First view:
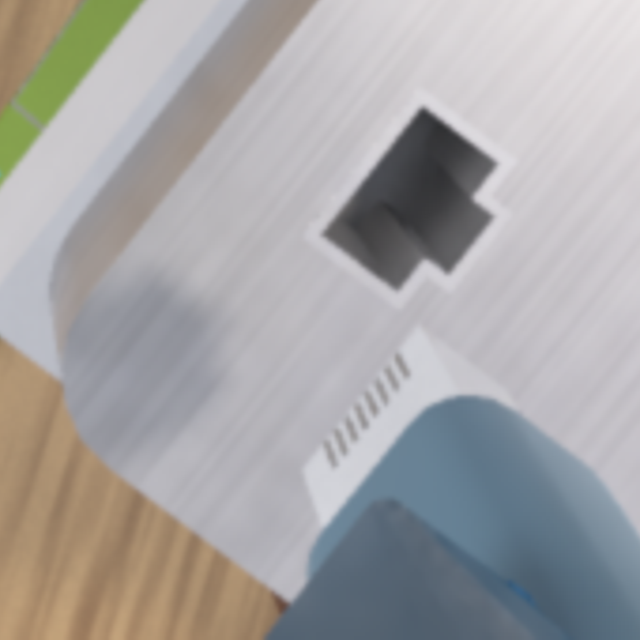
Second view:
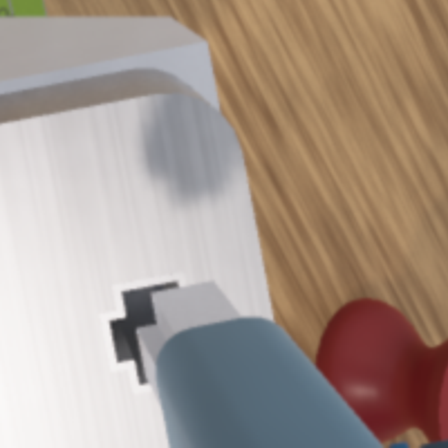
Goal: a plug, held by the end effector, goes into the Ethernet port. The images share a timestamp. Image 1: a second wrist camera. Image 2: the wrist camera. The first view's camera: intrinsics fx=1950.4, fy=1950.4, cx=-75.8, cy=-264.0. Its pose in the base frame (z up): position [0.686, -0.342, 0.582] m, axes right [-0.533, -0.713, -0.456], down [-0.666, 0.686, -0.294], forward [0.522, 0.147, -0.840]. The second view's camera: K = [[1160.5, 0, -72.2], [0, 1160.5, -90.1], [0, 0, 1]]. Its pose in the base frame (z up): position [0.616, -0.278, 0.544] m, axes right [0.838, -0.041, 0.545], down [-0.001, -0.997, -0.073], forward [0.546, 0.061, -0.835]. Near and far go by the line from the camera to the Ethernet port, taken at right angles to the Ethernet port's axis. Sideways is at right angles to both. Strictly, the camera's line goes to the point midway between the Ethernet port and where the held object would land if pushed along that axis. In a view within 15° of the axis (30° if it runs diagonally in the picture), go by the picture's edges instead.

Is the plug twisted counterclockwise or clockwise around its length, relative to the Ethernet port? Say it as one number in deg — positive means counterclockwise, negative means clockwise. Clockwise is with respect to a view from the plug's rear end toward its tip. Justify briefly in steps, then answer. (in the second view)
Across its tip, its midline runs from (150, 348) to (234, 332)
Matched to the Ethernet port, that would run from (150, 348) to (234, 332)
So it's rolled about 0°
Answer: 0
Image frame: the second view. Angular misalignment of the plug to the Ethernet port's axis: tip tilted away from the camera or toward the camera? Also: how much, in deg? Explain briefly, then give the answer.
Tip at (192, 340)
20 mm back along its center line: (247, 428)
If it were straight, that would be at (243, 436)
The difference has a component of 4.7 px toward the camera
At about 11.37 px/mm, that's 4.7 / 11.37 = 0.4 mm
Its rear end leans asin(0.4 / 20) = 1° that way, so its tip points away from the camera
Answer: 1° away
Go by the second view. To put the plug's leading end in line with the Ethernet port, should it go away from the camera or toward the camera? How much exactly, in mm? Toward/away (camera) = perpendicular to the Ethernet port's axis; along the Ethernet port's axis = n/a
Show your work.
The second view: tip at (192, 340), Ethernet port at (158, 333)
The first view: tip at (402, 427), Ethernet port at (409, 199)
Let g be the gap along the axis, d the offset away from the second view's camera, and s the offset to the right in the second view
s ≈ 3.1 mm
In the second view it looks 2.0 mm out along the axis: 0.41 g + 0.91 d - 0.02 s = 2.0
In the first view it looks 10.2 mm out along the axis: 0.36 g - 0.45 d - 0.82 s = 10.2
Solving: g = 24.5 mm, d = -8.8 mm
Answer: 8.8 mm away
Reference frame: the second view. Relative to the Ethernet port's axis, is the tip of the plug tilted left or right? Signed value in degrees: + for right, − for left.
-2
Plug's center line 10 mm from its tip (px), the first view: (438, 501)
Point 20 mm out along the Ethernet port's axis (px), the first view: (484, 290)
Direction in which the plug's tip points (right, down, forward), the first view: [0.05, -0.06, 1.00]
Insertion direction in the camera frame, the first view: [0.01, -0.05, 1.00]
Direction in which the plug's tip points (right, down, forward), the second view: [-0.01, -0.01, 1.00]
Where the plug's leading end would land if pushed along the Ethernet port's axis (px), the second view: (149, 259)
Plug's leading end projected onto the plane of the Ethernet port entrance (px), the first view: (325, 292)
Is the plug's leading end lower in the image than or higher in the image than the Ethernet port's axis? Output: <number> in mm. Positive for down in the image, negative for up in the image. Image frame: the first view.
+7.1
